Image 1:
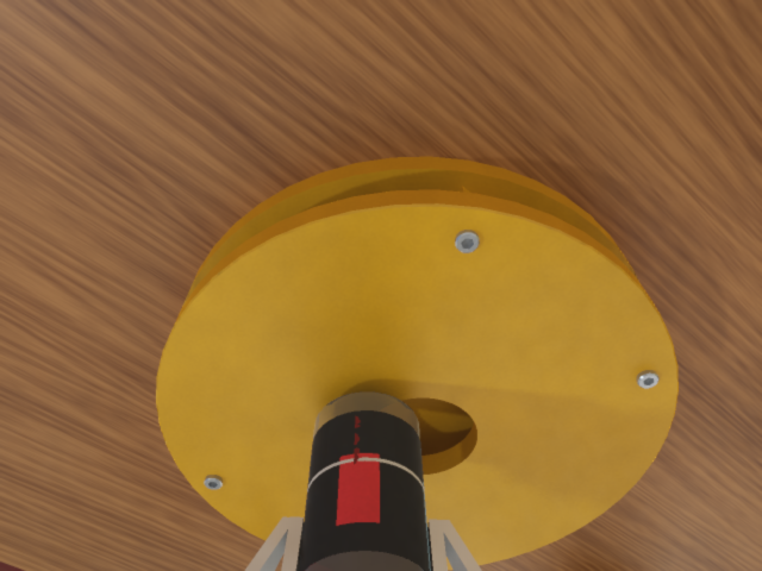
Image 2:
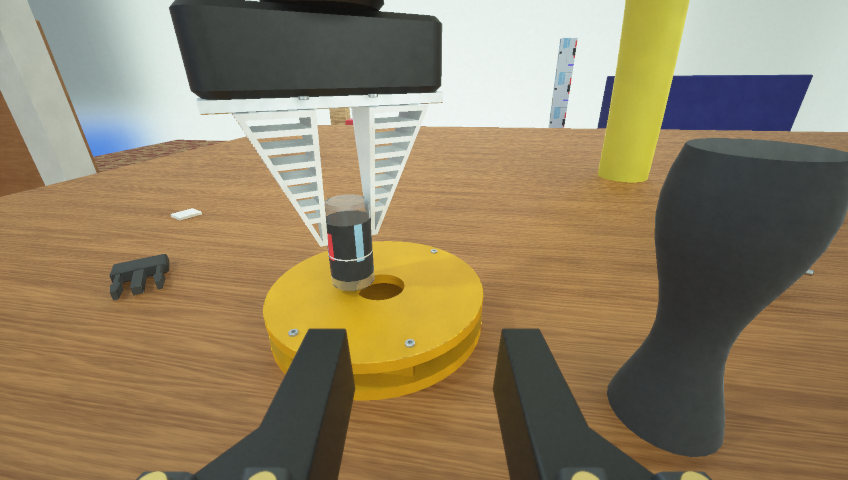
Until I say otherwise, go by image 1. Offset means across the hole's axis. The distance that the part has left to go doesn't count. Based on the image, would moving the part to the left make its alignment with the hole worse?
Yes

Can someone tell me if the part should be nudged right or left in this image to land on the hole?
It should be nudged right.

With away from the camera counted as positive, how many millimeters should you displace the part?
9 mm

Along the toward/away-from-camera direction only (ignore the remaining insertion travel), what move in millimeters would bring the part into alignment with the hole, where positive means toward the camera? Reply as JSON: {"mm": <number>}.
{"mm": -9}

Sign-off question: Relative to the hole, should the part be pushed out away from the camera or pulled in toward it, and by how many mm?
Out away from the camera, 9 mm
